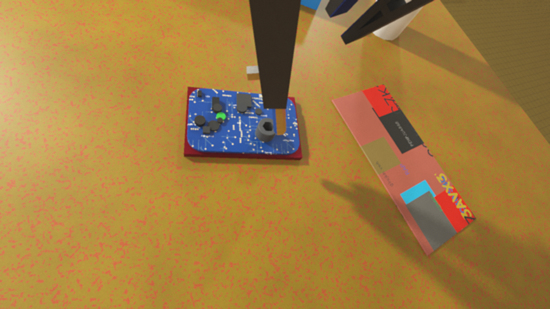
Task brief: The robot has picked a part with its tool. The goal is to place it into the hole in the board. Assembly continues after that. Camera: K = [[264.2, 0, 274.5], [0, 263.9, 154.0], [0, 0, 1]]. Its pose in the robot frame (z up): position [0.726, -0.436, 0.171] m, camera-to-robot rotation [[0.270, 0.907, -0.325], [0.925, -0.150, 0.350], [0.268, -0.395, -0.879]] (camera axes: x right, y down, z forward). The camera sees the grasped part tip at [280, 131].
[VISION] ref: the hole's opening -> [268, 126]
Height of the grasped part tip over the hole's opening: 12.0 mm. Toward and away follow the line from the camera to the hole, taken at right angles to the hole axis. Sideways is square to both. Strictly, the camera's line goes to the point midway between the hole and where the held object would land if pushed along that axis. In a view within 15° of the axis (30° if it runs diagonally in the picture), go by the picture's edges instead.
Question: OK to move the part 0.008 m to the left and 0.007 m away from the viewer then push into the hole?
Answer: Not yet. Swing the part's top 23 deg to the right and 8 deg toward the viewer, pivoting on its bottom. Twist it 5 deg anticlockwise, as seen from its top. Then make that move, and push it straight in.
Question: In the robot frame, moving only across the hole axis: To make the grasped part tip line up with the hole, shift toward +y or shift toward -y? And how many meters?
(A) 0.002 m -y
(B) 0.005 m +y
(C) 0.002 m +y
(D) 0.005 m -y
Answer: A
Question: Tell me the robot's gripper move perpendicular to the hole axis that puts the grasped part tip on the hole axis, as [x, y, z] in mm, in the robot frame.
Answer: [-10.7, -1.8, 0.0]
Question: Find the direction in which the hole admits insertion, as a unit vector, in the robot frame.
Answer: [0.00, 0.00, -1.00]
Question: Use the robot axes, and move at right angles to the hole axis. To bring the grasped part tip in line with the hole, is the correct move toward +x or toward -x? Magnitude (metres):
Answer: -x, 0.011 m
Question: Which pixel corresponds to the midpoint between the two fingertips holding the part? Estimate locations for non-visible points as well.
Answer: [275, 93]
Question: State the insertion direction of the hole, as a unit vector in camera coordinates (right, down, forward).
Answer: [-0.27, 0.39, 0.88]
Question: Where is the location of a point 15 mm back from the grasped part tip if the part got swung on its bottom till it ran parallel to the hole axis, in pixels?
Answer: [287, 119]
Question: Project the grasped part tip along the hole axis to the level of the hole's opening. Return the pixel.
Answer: [274, 139]
